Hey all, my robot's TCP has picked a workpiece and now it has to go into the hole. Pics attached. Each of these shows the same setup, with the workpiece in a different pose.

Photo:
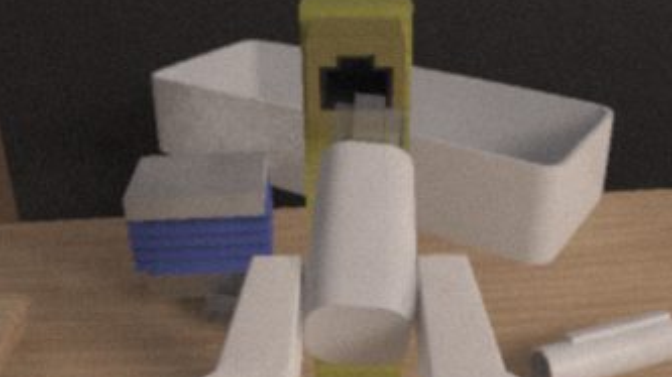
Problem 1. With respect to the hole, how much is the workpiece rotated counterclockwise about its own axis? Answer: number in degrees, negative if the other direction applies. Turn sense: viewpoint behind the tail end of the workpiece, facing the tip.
-5

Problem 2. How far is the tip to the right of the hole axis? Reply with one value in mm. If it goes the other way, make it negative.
2.0

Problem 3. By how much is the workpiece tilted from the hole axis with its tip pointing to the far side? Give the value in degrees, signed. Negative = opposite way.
-13
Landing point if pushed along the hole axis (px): (366, 99)
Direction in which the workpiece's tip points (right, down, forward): [0.04, -0.66, 0.75]

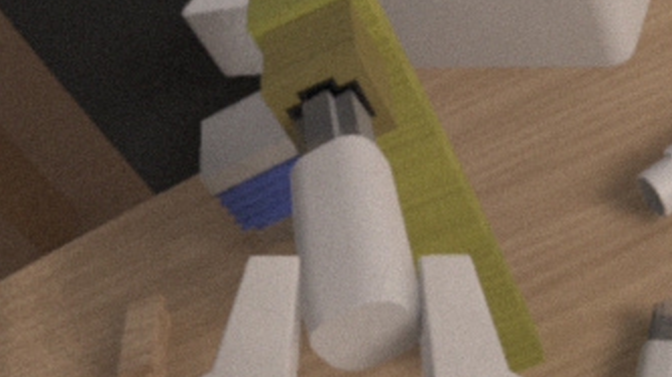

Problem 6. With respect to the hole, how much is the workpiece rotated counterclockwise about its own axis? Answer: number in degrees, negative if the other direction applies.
5

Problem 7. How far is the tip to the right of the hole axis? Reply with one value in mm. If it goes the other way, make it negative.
0.0

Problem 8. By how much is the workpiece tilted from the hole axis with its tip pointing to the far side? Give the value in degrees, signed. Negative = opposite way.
1
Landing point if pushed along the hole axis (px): (330, 112)
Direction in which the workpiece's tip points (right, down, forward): [-0.11, -0.67, 0.73]

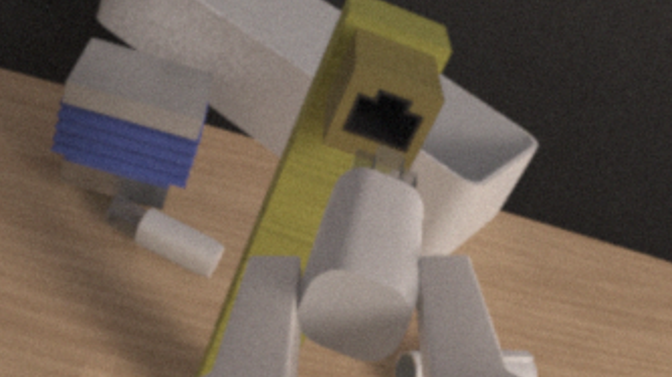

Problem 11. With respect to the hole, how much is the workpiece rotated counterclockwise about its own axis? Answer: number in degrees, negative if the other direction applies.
1

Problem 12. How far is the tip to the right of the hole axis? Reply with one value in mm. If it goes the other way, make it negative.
-0.8

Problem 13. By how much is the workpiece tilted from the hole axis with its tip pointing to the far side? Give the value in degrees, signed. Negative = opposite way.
11
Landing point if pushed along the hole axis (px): (379, 142)
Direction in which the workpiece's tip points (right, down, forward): [0.10, -0.41, 0.91]

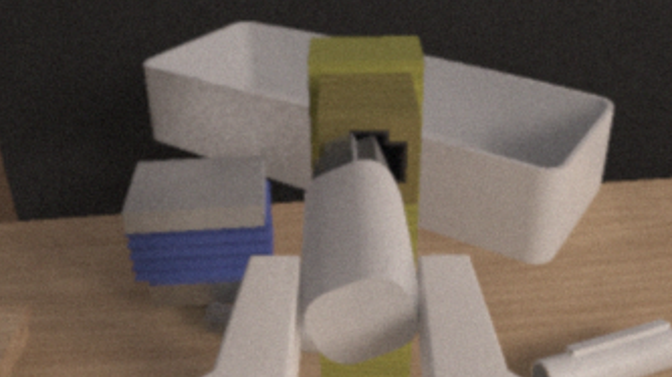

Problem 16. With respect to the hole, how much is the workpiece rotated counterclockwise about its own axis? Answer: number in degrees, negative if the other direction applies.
23

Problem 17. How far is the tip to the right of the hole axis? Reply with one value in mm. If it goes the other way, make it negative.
-3.4

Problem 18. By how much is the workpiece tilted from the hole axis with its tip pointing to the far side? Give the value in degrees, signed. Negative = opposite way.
4
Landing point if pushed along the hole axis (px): (350, 160)
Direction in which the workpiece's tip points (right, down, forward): [-0.03, -0.47, 0.88]

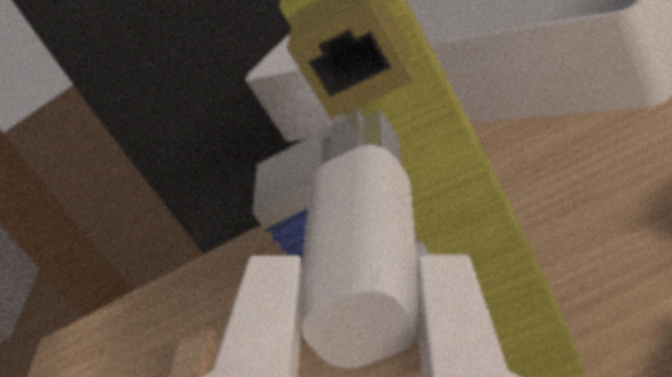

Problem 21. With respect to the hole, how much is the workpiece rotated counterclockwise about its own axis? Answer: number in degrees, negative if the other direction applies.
2

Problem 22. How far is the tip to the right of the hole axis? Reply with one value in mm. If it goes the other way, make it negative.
2.3

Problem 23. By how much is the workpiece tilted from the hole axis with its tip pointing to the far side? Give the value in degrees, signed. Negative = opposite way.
-1
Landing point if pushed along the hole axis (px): (361, 94)
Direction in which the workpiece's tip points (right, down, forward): [0.01, -0.59, 0.81]

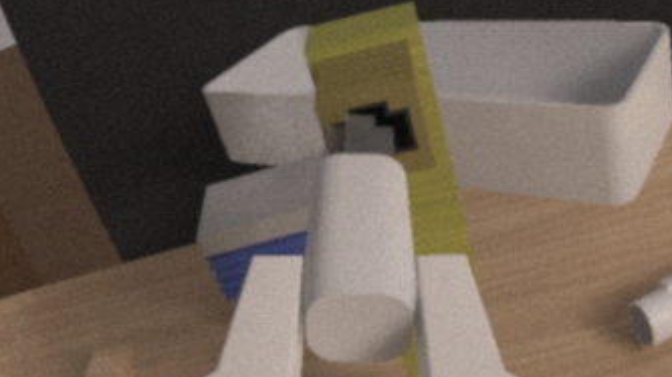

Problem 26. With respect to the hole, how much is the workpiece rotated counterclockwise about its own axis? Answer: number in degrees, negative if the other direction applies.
-16

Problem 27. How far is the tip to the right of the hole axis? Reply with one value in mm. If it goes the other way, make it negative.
-3.1

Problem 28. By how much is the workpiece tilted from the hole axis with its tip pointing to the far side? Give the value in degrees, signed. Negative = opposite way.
-2
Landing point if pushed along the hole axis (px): (358, 138)
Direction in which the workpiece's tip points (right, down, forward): [0.00, -0.57, 0.82]

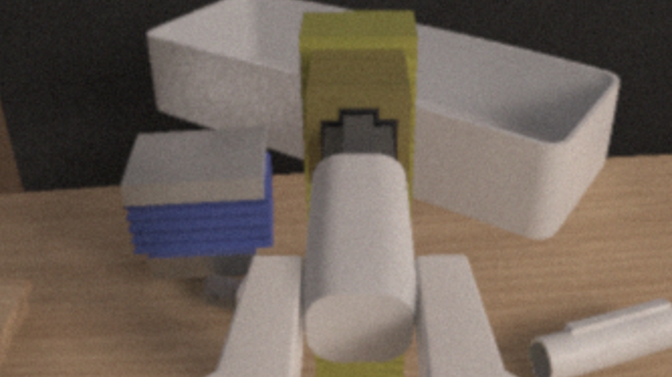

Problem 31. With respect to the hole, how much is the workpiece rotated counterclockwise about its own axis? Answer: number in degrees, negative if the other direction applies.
0

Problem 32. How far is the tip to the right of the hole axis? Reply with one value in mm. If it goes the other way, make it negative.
0.0

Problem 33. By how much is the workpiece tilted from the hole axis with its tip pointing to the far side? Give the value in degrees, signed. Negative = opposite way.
0
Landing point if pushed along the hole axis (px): (358, 141)
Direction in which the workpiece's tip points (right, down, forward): [0.00, -0.57, 0.82]

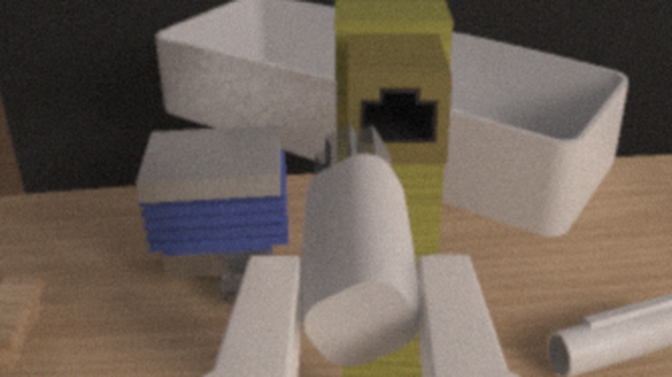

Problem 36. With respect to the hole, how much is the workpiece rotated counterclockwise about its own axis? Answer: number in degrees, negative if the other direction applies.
29

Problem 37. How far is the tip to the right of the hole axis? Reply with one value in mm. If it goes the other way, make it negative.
-8.7

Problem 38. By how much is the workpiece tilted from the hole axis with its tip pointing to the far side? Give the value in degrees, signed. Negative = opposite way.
2
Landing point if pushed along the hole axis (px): (352, 146)
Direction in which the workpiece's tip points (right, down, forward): [-0.02, -0.52, 0.86]
